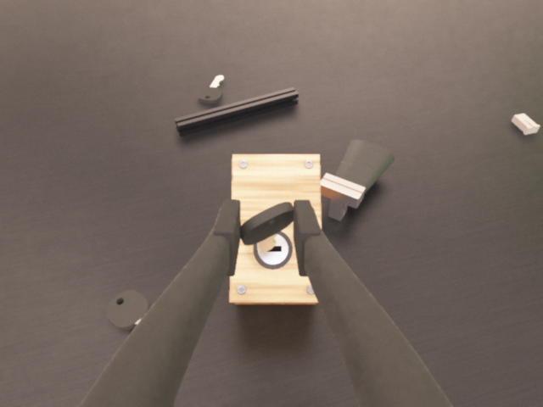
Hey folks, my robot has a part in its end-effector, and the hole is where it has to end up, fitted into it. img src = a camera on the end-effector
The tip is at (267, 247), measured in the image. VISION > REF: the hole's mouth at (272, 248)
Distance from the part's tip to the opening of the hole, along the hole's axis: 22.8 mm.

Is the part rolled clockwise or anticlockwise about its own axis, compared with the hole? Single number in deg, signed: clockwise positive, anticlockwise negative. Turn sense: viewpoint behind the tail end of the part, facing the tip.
-28

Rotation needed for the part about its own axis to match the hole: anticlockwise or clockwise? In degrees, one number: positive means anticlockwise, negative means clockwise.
-28

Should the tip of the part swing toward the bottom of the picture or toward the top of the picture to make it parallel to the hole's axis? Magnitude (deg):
up, 9°

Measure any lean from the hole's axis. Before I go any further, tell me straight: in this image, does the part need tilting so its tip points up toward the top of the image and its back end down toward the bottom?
Yes

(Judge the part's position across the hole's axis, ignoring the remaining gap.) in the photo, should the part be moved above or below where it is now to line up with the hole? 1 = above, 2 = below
1

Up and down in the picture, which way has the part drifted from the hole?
Down

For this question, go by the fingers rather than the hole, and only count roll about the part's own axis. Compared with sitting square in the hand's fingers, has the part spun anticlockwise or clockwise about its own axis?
anticlockwise

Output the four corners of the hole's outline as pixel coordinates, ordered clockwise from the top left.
(264, 246), (281, 246), (281, 251), (263, 251)

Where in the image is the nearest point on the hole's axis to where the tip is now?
(273, 243)

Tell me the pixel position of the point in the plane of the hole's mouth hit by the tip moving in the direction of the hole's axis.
(267, 252)
